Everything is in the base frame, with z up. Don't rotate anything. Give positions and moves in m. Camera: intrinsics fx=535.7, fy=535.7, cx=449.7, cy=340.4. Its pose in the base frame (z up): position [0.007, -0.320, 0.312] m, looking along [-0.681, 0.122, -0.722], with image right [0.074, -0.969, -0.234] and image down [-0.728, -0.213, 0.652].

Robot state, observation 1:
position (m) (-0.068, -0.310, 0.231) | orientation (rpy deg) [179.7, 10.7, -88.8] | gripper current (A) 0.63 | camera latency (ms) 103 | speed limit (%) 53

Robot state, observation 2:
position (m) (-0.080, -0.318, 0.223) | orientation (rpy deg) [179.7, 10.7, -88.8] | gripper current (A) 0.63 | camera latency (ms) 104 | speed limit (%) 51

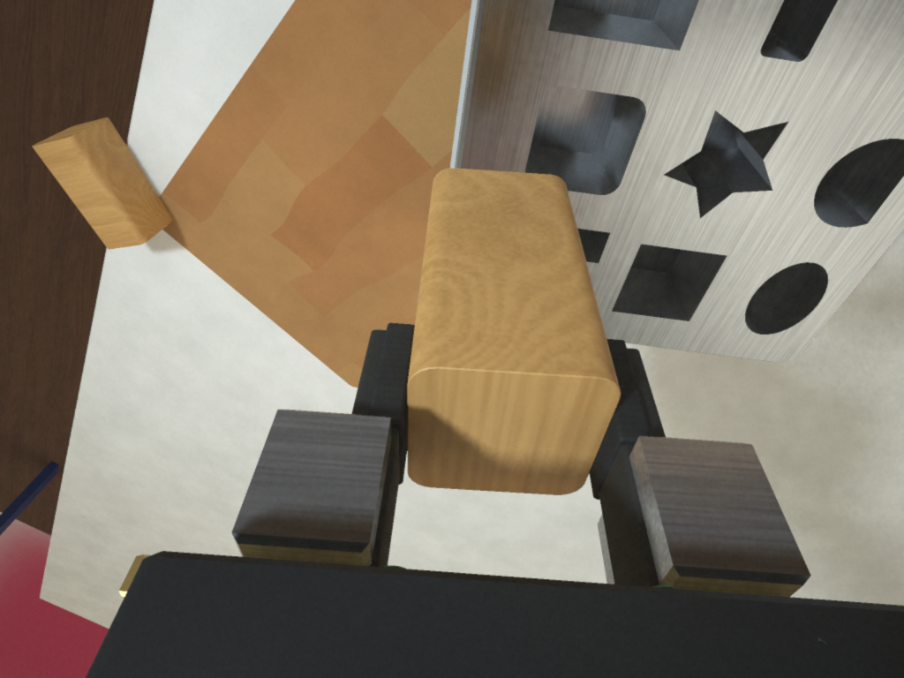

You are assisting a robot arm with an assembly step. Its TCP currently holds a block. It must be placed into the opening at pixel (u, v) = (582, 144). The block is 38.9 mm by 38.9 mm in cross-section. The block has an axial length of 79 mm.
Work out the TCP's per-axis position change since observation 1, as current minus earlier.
(-0.012, -0.008, -0.008)
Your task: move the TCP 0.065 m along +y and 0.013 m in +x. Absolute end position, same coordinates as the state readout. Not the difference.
(-0.067, -0.253, 0.223)
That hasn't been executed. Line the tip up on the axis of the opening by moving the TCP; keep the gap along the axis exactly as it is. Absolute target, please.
(-0.082, -0.355, 0.216)
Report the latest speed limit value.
51%
